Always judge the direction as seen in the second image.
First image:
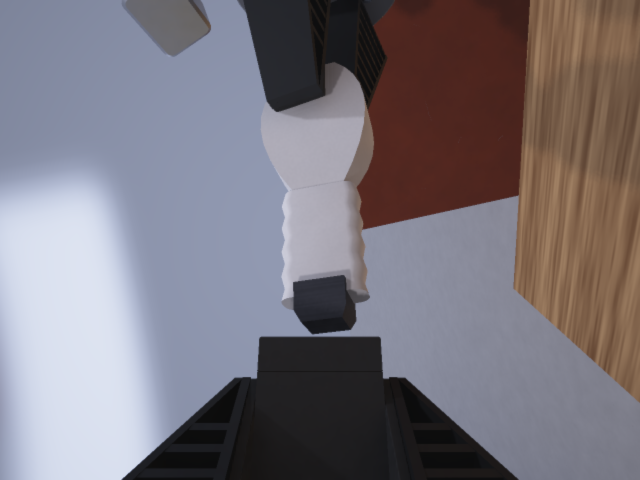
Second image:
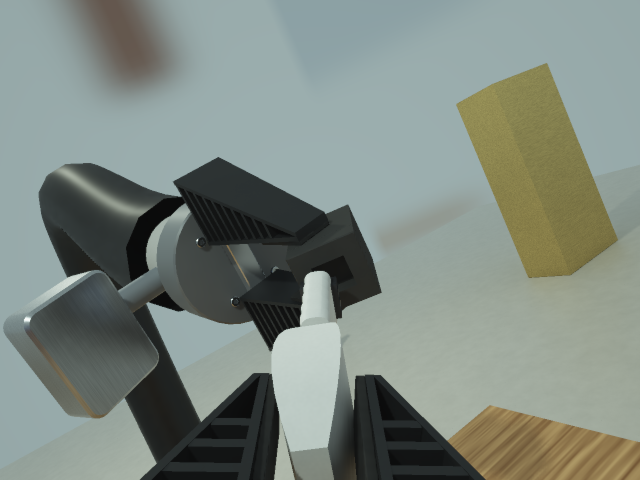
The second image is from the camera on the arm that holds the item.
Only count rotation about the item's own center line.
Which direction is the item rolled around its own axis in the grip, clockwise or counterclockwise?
Counterclockwise
